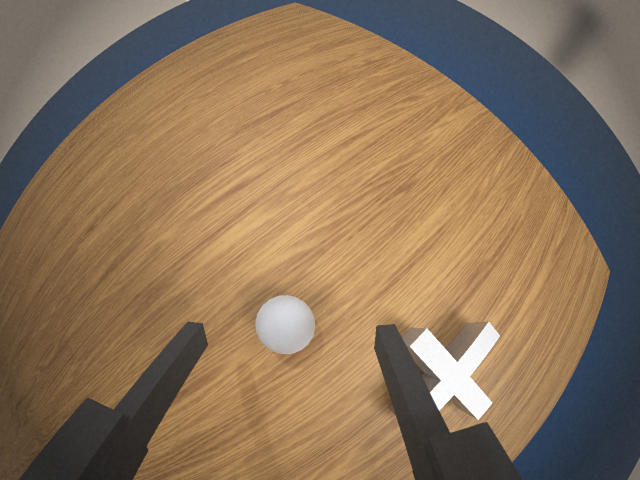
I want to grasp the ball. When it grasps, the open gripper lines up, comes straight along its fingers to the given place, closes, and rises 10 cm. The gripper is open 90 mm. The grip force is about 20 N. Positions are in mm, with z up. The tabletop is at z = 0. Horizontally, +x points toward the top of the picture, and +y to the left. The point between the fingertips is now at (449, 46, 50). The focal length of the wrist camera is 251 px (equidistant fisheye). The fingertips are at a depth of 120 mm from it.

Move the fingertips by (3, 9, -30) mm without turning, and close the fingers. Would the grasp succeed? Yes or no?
Yes
